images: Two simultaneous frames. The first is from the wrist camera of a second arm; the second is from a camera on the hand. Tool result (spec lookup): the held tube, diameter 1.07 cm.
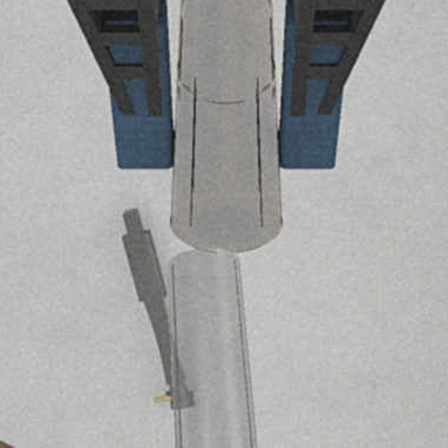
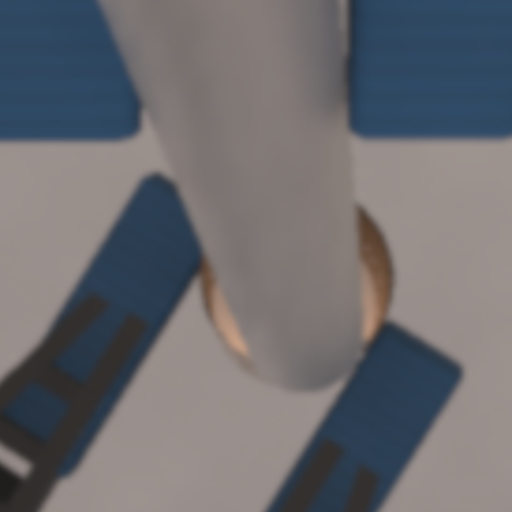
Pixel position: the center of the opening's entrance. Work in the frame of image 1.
(226, 226)
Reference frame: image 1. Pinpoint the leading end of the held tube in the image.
(203, 264)
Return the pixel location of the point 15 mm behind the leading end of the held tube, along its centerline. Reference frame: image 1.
(210, 363)
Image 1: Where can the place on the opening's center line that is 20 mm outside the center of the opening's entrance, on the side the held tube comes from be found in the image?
(226, 345)
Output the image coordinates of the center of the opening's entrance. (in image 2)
(297, 278)
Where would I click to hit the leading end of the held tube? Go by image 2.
(304, 332)
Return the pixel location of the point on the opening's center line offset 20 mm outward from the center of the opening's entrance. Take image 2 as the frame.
(298, 263)
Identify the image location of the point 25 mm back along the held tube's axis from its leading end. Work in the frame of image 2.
(295, 292)
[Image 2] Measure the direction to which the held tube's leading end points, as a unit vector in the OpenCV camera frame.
[0.03, 0.24, 0.97]
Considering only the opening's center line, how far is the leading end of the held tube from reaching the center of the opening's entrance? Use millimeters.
9.2 mm
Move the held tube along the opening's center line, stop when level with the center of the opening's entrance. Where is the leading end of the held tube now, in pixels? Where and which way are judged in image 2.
(303, 336)
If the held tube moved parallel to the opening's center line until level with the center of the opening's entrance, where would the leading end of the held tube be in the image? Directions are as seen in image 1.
(204, 211)
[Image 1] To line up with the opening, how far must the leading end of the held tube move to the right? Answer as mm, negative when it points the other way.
3.4
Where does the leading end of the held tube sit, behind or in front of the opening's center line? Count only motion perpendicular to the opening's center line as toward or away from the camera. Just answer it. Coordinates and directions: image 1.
in front
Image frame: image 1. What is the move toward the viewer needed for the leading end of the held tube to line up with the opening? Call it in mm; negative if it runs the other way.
-4.1
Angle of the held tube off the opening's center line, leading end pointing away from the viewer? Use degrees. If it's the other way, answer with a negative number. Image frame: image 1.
-3
